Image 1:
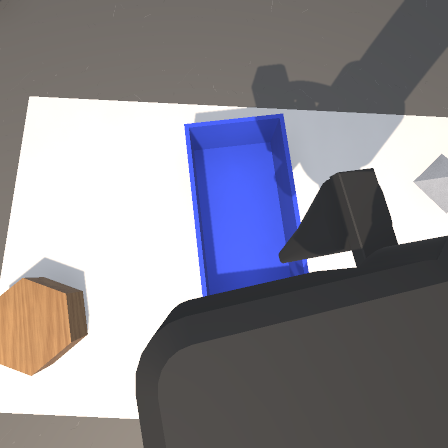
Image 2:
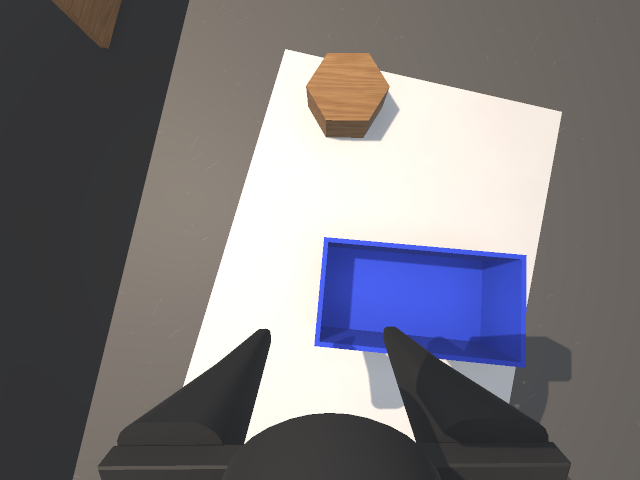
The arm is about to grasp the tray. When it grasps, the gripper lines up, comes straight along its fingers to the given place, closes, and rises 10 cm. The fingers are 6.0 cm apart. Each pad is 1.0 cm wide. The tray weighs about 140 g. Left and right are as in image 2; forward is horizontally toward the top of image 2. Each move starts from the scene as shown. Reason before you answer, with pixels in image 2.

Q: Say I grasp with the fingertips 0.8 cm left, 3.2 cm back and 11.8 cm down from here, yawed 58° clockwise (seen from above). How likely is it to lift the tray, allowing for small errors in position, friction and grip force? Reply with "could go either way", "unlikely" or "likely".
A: Open fingertips: (301, 309) and (334, 361)
Their height above the table: 1.3 cm
Way in: clear.
The fingers overlap it by 1.1 cm from their tips.
They only catch its edge, so the first finger pushes it aside.
Answer: unlikely

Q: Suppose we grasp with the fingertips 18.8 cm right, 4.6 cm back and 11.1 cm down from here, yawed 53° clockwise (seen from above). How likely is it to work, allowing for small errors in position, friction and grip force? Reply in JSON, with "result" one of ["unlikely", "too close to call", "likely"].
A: Open fingertips: (503, 327) and (547, 380)
Their height above the table: 2.1 cm
Way in: a finger hits the tray at (520, 349).
Answer: {"result": "unlikely"}

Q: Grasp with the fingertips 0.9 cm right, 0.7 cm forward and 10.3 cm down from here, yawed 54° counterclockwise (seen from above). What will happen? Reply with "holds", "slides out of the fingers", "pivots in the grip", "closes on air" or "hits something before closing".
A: Open fingertips: (317, 323) and (353, 270)
Their height above the table: 2.9 cm
Way in: a finger hits the tray at (328, 342).
Answer: hits something before closing

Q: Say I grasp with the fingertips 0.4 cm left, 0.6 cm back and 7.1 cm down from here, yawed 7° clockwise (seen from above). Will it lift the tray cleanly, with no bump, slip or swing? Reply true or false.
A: Open fingertips: (285, 314) and (358, 322)
Their height above the table: 6.1 cm
Way in: clear.
Between the pads: nothing. They close 0.4 cm short of it.
Answer: false

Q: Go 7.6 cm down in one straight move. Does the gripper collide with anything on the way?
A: Path of the gripper's tip: (326, 335) to (326, 309)
Height above the table: 13.2 cm to 5.6 cm
Nothing is in the way.
Answer: No.

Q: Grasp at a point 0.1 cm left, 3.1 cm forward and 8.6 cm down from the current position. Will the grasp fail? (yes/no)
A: Open fingertips: (291, 272) and (358, 270)
Their height above the table: 4.5 cm
Way in: clear.
The fingers overlap it by 1.2 cm from their tips.
Width at the pads: 0.4 cm
Once gripped, the pads press on it head-on.
Weight: about 140 g
Center of mass: (407, 295)
The pads can hold that.
Answer: no
